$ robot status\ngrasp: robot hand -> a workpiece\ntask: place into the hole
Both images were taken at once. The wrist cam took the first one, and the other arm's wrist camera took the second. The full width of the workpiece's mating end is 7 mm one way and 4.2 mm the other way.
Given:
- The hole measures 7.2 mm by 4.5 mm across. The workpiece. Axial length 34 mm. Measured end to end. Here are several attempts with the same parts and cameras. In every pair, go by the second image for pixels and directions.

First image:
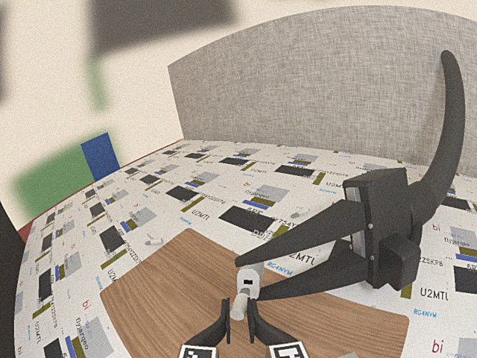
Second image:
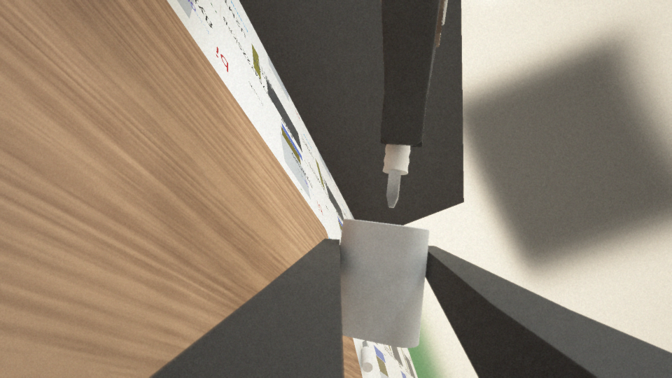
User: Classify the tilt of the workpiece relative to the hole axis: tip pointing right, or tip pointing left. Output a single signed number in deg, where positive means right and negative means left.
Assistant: 0

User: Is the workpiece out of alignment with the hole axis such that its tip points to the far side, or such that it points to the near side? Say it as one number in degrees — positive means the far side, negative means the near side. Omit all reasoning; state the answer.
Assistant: 0

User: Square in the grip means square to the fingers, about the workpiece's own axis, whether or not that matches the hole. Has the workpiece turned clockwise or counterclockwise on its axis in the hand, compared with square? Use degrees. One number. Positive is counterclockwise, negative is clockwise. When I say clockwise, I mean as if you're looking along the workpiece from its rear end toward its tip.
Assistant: 1

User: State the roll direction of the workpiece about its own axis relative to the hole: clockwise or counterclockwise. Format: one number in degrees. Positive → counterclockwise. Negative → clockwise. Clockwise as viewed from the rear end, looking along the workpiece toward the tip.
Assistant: 0

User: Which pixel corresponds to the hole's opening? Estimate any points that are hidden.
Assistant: (395, 225)

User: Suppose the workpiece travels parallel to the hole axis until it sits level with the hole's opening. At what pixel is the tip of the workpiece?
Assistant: (389, 224)

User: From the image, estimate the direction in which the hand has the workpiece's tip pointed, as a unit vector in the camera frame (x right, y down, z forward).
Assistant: [-0.13, 0.98, -0.13]

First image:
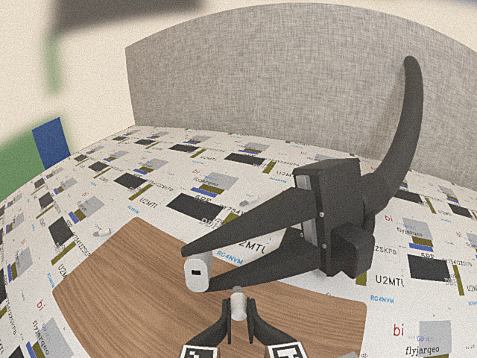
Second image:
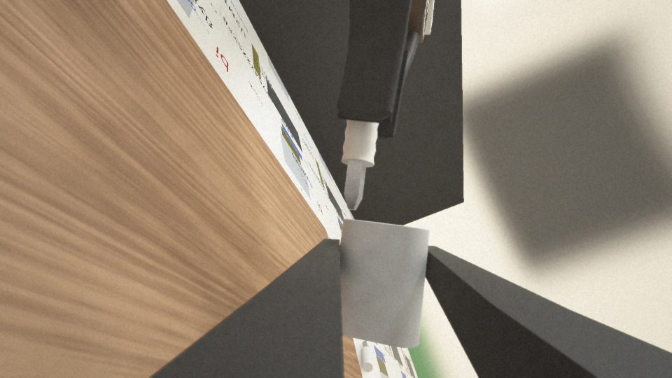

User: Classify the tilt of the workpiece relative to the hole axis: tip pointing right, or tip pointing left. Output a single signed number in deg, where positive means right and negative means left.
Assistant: 0

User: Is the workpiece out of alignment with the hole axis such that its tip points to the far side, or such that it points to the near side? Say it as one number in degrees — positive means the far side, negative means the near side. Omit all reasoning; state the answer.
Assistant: 0

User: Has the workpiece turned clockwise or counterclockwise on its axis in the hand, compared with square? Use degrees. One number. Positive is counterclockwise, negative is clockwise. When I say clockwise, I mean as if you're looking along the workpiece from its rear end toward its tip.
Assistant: -1

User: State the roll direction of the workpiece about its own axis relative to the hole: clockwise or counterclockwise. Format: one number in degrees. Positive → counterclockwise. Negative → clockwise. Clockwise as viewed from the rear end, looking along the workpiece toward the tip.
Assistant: -1

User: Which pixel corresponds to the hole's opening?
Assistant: (395, 225)

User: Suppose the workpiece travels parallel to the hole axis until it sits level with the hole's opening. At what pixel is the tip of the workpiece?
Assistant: (351, 215)

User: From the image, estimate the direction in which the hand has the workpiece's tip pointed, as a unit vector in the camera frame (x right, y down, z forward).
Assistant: [-0.13, 0.98, -0.13]

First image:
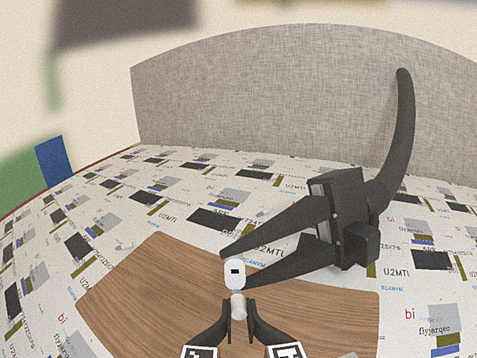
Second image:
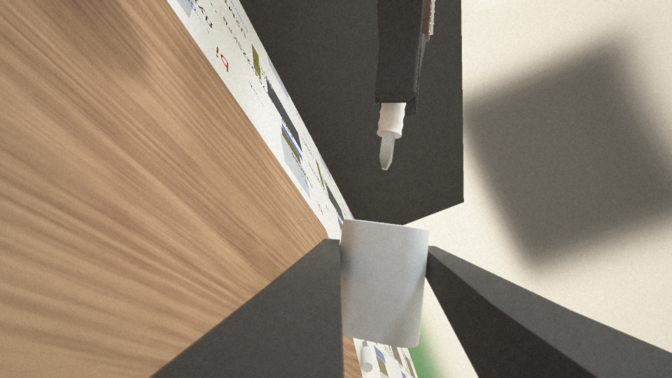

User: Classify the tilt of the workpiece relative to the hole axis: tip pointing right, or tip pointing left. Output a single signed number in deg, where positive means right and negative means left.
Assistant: -1

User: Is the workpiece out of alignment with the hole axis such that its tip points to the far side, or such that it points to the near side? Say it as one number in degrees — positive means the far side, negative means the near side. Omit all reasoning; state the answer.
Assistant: 2

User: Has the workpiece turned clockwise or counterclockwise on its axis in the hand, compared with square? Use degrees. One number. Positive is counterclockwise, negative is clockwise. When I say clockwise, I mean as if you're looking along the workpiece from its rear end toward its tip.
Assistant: 0

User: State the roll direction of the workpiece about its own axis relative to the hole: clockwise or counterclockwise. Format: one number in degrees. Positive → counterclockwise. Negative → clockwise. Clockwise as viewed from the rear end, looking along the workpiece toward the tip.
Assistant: -2

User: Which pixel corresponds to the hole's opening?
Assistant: (395, 225)

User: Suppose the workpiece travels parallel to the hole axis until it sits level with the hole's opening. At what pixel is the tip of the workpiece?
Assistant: (378, 223)

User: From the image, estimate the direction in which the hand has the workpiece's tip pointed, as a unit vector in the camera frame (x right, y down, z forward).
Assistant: [-0.15, 0.98, -0.10]

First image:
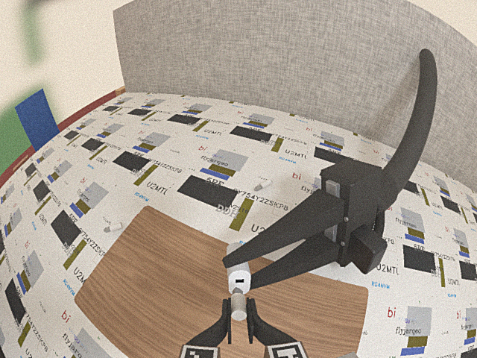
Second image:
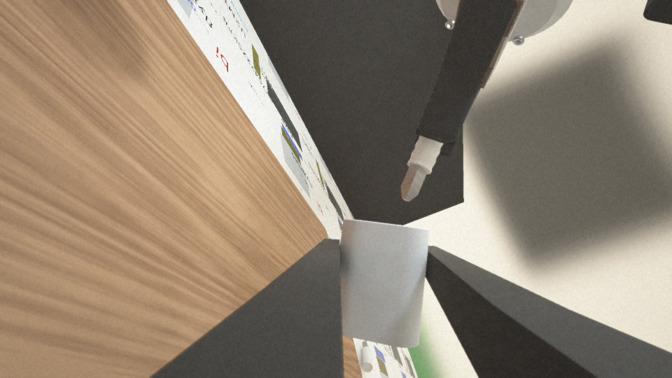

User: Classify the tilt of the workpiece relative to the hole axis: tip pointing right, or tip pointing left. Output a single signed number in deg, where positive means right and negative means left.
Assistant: -17

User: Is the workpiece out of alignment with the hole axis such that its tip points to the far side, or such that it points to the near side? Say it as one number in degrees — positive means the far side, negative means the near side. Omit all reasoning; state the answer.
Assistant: -3

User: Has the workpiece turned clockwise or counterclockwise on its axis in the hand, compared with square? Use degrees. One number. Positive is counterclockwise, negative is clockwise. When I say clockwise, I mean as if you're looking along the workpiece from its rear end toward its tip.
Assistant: -30

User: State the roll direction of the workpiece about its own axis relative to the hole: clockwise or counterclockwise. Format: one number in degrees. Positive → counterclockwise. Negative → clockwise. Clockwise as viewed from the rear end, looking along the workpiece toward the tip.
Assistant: -30

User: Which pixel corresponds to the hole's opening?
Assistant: (395, 225)

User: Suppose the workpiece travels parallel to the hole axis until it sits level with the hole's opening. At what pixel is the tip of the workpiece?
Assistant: (402, 226)

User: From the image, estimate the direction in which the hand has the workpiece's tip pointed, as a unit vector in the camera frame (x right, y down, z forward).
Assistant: [-0.41, 0.90, -0.12]

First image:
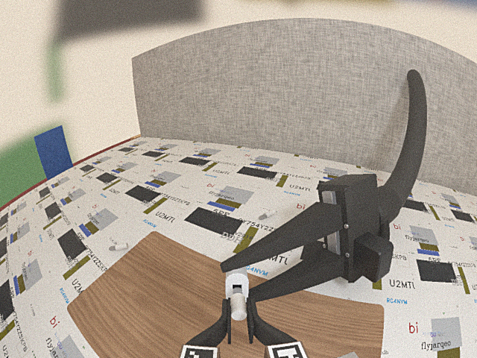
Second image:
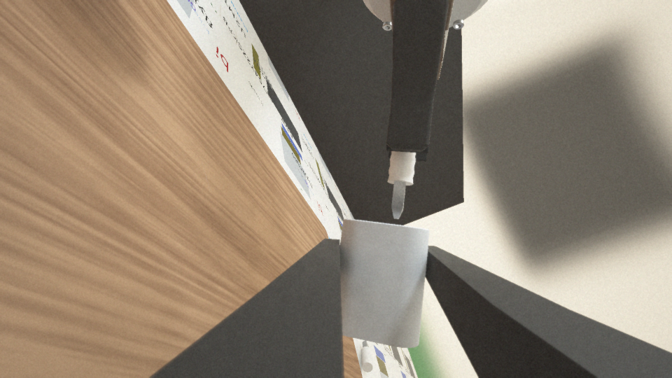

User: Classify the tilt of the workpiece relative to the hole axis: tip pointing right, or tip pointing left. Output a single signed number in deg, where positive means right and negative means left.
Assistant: 0

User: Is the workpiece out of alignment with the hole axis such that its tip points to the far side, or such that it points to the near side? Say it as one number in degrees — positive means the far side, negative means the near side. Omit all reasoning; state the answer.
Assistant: 0

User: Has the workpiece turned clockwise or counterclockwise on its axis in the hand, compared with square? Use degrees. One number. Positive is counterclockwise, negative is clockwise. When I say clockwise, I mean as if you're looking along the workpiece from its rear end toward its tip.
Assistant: 0

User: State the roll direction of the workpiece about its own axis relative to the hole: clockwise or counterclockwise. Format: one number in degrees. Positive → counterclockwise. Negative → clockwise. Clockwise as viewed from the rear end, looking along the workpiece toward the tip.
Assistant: 0

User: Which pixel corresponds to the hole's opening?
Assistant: (395, 225)

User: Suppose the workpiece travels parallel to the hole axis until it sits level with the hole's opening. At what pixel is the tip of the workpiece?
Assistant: (395, 225)

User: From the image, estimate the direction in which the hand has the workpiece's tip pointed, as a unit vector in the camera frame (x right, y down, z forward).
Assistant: [-0.13, 0.98, -0.13]

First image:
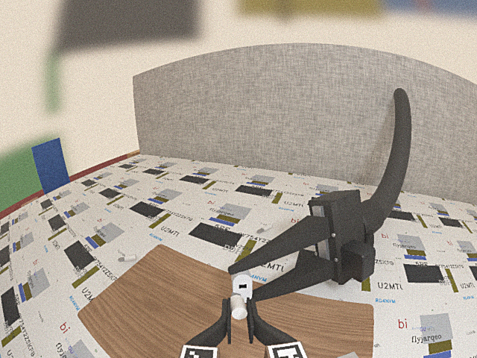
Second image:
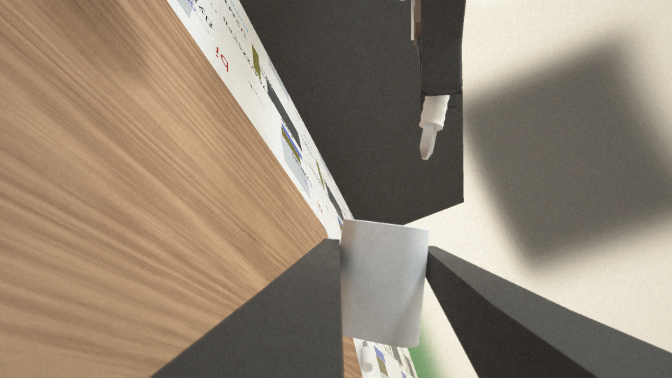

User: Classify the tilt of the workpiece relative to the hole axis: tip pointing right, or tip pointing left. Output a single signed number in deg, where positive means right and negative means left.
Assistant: -6

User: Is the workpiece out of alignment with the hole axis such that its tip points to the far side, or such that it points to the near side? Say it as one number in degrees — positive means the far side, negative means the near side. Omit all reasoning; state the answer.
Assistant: 2

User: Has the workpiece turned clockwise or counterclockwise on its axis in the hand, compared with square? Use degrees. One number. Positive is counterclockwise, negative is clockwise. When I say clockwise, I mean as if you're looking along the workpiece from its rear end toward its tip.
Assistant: -13

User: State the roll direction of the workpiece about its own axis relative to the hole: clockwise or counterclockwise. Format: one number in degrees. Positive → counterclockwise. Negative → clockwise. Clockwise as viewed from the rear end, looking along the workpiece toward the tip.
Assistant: -14

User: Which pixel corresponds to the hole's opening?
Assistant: (395, 225)

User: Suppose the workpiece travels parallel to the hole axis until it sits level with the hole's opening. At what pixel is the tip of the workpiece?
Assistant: (417, 229)

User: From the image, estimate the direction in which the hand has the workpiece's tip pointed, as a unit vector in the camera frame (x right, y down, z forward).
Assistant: [-0.22, 0.97, -0.07]
